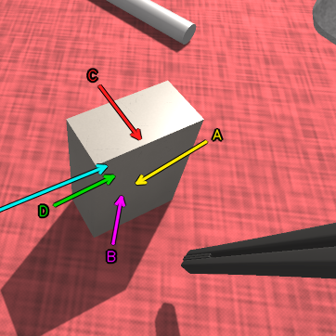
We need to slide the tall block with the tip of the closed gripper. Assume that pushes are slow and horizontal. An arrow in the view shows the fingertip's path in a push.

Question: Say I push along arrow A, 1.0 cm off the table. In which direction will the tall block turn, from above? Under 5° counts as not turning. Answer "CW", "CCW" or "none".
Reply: none
